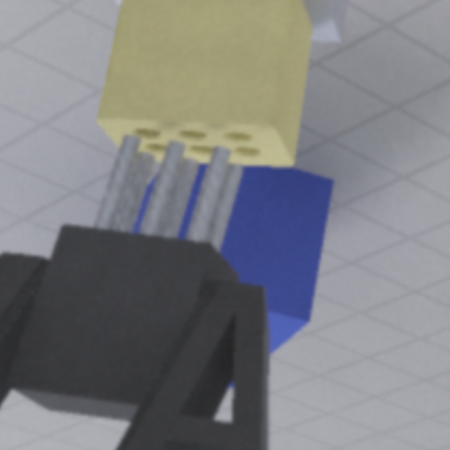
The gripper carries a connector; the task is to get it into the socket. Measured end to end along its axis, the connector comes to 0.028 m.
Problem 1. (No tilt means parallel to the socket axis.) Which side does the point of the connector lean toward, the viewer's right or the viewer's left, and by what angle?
The viewer's right, 7°

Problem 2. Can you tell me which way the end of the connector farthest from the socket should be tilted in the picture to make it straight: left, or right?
Right

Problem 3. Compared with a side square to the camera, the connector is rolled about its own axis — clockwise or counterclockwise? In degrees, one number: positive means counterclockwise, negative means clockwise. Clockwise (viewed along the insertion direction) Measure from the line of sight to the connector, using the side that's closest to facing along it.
22

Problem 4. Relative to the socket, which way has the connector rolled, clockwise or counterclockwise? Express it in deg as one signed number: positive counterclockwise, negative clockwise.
4

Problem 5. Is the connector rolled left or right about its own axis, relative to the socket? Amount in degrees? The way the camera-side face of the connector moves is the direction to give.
left, 4 degrees

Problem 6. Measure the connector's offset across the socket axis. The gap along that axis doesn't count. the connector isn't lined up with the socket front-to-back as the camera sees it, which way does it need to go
back, away from the camera

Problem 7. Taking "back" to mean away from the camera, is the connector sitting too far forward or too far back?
too far forward
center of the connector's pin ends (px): (184,152)
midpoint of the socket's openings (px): (198,143)
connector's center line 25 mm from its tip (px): (113,378)
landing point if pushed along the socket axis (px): (188,128)
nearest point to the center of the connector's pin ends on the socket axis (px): (194,166)
